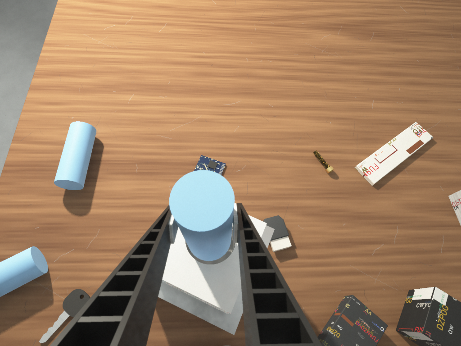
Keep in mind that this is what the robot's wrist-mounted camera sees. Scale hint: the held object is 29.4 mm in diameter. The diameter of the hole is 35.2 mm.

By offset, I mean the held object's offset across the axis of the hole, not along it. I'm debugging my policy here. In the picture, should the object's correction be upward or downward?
Upward
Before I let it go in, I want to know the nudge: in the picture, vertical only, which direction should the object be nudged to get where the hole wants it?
Up
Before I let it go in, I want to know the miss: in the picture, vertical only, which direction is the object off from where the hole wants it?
Down
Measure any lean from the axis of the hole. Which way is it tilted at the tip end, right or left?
right
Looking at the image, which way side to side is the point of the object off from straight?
Right
